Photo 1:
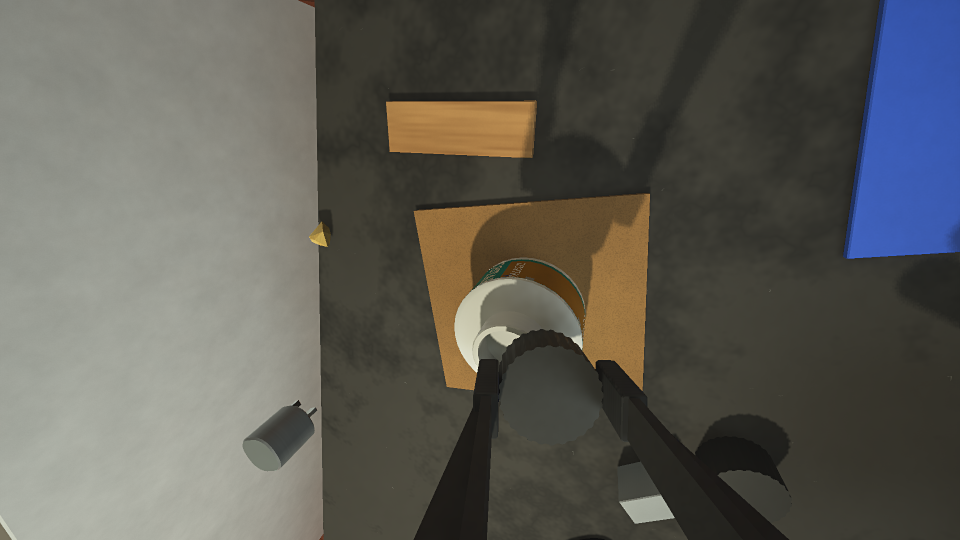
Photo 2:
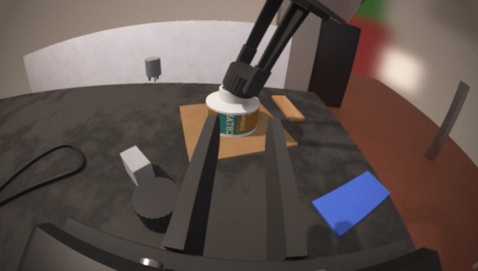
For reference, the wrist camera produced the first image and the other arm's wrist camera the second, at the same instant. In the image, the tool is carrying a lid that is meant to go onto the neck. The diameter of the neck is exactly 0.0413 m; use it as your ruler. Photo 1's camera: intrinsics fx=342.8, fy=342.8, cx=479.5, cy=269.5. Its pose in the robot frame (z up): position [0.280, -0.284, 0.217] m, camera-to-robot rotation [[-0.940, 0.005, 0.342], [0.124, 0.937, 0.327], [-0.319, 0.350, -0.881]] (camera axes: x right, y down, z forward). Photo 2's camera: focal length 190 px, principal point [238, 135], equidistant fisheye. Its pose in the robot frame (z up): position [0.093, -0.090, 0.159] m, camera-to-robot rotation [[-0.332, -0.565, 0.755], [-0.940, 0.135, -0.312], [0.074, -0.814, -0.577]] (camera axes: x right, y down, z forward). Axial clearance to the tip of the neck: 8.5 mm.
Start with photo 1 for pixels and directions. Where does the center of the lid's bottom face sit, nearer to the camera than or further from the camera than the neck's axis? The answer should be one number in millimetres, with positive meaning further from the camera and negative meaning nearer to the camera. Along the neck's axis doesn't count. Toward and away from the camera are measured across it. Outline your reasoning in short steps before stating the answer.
Photo 1: leading end at [543, 372], neck at [506, 357]
Photo 2: leading end at [238, 87], neck at [233, 87]
Let g be the gap along the axis, d the offset away from photo 1's camera, and s the offset to the right in photo 1
s ≈ 20.4 mm
In photo 1 it looks -1.3 mm out along the axis: 0.62 g + 0.79 d - 0.07 s = -1.3
In photo 2 it looks 0.6 mm out along the axis: 0.93 g - 0.36 s = 0.6
Solving: g = 8.5 mm, d = -6.5 mm
=> -6.5
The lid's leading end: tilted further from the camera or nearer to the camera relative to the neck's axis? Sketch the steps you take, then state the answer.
Leading end at [543, 372]
20 mm back along its center line: [548, 389]
If it were straight, that would be at [536, 399]
The difference has a component of 11.0 px nearer to the camera
At about 1.71 px/mm, that's 11.0 / 1.71 = 6.4 mm
Its back end leans asin(6.4 / 20) = 19° that way, so its leading end points further from the camera
=> Further
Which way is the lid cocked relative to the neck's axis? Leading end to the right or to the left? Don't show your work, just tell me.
Left
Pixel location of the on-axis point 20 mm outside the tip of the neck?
[496, 380]
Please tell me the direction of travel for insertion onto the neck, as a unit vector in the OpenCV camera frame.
[0.32, -0.35, 0.88]
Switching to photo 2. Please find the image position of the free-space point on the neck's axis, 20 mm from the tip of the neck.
[234, 74]
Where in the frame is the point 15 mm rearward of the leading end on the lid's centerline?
[243, 78]
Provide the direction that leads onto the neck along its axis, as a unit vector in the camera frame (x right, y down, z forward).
[-0.07, 0.81, 0.58]
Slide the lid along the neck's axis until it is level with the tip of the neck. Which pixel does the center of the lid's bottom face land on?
[238, 93]
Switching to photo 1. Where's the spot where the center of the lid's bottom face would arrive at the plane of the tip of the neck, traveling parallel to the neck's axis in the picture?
[545, 362]
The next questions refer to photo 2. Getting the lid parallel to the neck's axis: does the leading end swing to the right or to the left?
Right
